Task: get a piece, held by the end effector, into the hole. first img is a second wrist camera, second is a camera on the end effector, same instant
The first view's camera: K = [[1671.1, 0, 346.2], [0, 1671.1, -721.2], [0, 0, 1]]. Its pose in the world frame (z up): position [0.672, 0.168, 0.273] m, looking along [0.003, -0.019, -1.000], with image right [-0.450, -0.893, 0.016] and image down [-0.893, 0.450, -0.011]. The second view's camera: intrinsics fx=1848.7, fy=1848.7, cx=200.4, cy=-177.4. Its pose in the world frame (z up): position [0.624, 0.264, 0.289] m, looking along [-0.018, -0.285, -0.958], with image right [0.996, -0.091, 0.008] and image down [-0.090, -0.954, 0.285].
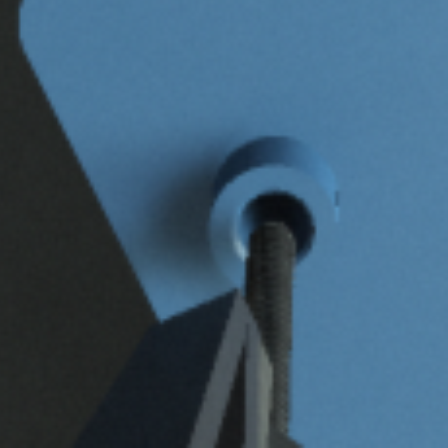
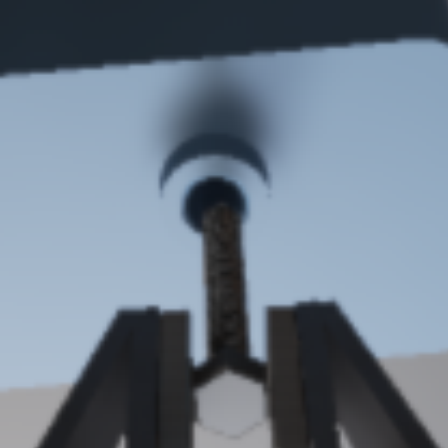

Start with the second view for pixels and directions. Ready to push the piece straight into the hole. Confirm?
Yes. It's lined up and straight, so push it straight in.
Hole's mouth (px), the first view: (273, 230)
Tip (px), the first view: (270, 243)
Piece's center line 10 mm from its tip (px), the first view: (265, 343)
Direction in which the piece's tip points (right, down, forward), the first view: [-0.01, 0.02, 1.00]
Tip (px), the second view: (221, 221)
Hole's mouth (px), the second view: (215, 206)
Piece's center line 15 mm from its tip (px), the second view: (227, 335)
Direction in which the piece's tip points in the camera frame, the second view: [-0.01, -0.29, 0.96]
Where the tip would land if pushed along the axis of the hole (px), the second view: (221, 207)
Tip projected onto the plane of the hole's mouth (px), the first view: (271, 224)
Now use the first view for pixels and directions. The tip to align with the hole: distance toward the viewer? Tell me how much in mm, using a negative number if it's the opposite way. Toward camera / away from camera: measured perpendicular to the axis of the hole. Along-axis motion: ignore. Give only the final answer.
0
